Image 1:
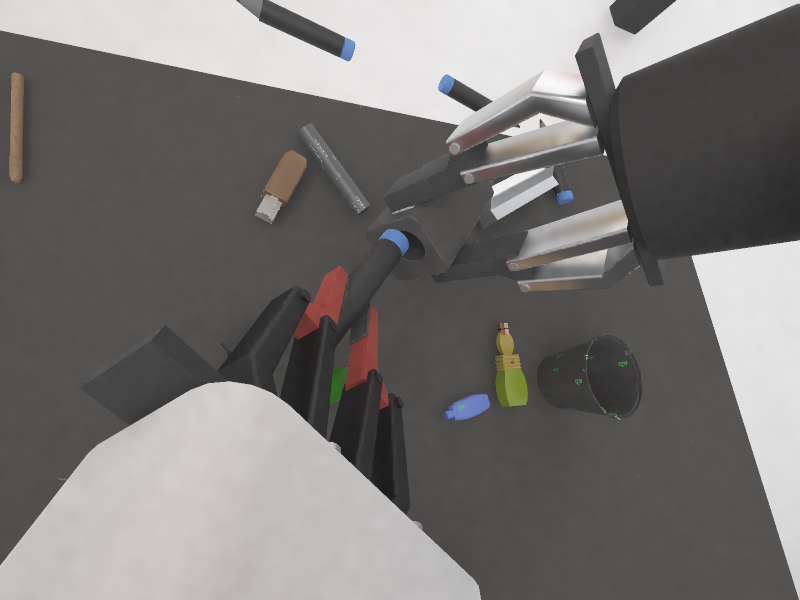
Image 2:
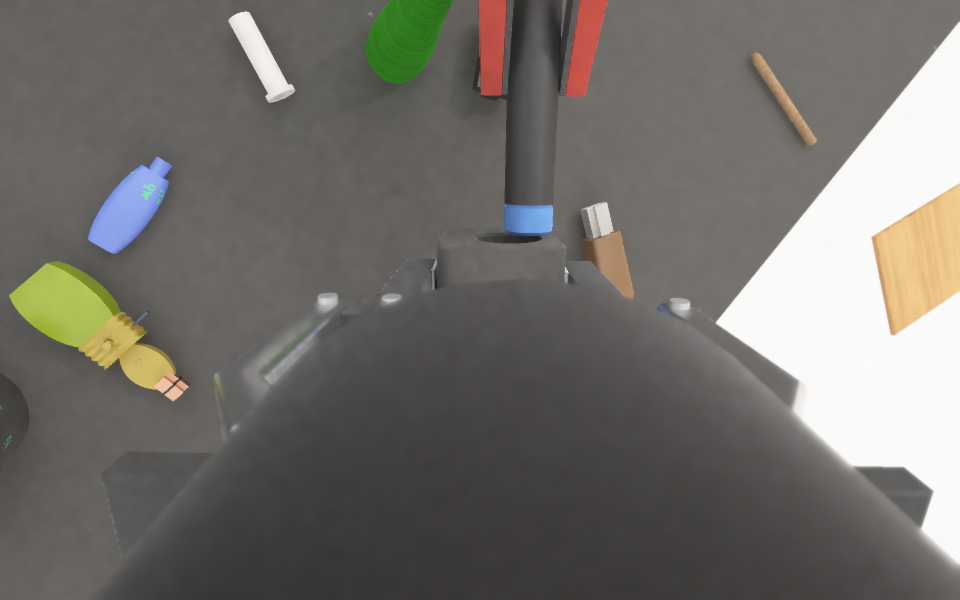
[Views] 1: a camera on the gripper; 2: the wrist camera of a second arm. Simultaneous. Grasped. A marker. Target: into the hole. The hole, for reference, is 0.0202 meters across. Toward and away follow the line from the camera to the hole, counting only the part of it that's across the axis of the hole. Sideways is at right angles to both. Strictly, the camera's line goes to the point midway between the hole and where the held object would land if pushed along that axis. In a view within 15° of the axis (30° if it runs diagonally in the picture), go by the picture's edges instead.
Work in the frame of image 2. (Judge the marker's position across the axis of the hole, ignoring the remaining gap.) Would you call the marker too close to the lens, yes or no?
No

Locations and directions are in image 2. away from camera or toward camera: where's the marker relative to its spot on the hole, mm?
away from camera, 2.5 mm

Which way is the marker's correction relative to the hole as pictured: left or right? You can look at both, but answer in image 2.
Left

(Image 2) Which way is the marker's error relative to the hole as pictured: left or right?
Right
